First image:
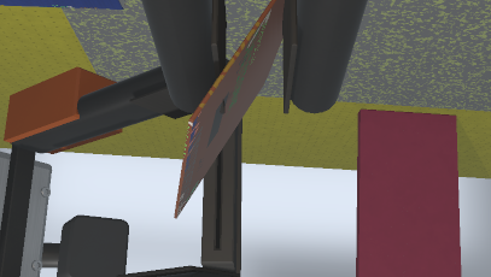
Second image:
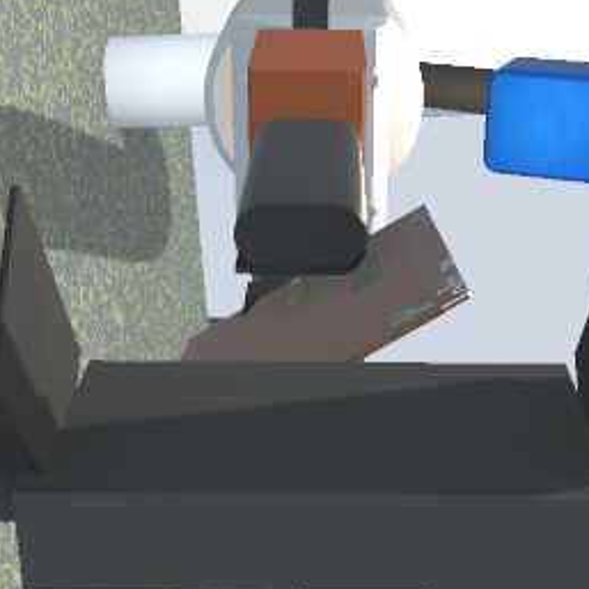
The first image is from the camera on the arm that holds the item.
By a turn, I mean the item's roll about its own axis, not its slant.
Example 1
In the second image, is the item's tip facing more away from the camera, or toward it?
Toward
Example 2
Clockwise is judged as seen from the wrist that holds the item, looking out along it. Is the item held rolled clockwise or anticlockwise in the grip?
Clockwise
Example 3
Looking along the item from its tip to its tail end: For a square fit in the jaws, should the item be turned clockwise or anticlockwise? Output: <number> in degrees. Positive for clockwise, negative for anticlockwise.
30
